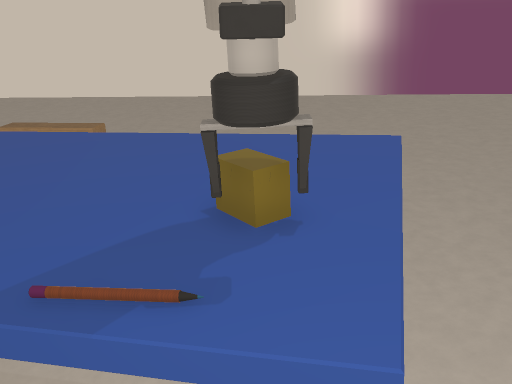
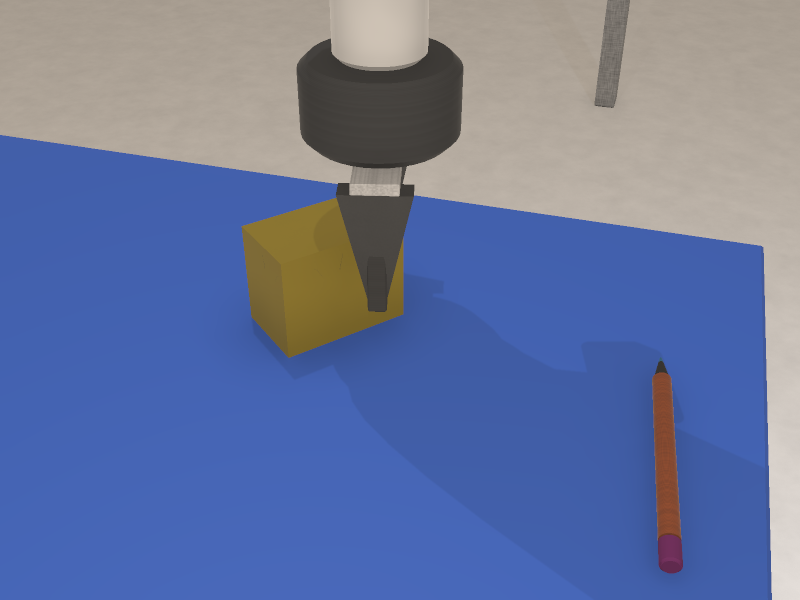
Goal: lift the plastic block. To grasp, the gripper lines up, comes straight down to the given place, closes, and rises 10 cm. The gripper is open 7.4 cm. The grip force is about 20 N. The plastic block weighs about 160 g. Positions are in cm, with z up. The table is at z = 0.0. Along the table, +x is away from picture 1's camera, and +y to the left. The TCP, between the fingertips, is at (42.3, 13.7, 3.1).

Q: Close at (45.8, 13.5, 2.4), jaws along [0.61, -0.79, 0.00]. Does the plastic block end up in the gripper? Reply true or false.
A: true
